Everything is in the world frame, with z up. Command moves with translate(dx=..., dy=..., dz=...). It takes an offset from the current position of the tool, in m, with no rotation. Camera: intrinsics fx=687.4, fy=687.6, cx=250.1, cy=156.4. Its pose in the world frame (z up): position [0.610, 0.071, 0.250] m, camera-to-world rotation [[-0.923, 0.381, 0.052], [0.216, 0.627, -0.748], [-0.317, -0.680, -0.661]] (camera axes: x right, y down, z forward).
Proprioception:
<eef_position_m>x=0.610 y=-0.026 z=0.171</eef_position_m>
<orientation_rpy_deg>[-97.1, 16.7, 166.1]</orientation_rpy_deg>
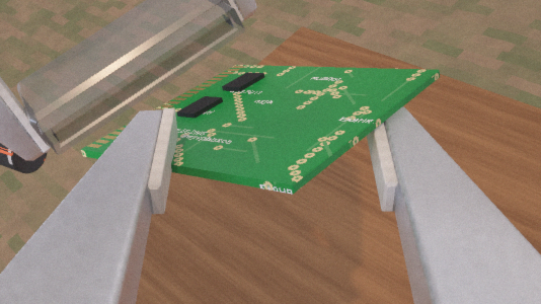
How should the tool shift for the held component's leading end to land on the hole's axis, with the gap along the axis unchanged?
translate(dx=0.000, dy=0.000, dz=0.002)
